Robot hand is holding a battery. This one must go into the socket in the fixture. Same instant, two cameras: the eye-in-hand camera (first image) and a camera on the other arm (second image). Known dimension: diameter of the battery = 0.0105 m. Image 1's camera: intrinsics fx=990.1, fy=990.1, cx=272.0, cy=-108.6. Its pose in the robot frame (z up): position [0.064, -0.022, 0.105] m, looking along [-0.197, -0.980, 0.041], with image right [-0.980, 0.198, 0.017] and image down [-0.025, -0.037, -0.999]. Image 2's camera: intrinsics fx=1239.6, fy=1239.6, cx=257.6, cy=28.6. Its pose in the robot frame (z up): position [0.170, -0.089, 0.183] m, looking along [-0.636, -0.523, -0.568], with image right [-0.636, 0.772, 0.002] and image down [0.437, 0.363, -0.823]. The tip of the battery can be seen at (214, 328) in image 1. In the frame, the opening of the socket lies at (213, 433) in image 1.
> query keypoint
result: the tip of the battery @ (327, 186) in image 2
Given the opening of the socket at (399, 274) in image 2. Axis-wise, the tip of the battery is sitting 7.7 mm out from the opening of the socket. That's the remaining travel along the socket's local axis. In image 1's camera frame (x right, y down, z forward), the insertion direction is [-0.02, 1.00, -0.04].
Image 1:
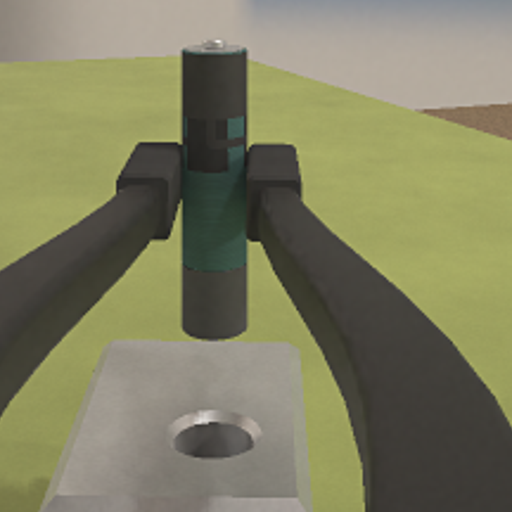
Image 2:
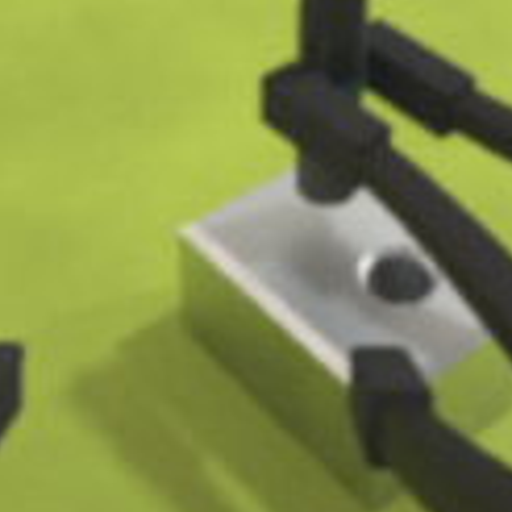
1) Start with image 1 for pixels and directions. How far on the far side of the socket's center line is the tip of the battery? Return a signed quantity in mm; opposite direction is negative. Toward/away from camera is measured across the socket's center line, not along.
+17.2

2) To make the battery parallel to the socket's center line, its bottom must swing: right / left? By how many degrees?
left, 1°

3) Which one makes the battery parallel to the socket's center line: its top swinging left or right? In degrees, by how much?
right, 1°

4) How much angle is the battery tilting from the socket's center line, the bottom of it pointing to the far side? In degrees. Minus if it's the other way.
+1
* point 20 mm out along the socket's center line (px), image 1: (216, 288)
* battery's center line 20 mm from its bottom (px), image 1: (214, 200)
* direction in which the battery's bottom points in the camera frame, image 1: [0.00, 1.00, -0.03]
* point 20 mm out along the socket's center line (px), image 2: (408, 182)
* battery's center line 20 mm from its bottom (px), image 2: (330, 94)
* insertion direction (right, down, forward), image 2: [0.00, 0.82, 0.57]
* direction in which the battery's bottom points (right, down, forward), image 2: [0.01, 0.81, 0.59]
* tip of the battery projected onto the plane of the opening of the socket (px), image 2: (325, 220)
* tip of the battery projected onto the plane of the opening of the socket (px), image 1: (214, 378)

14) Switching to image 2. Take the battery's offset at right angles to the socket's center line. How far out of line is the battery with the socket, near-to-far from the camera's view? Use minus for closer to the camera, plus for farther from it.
+11.3 mm

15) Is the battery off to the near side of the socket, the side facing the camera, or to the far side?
far
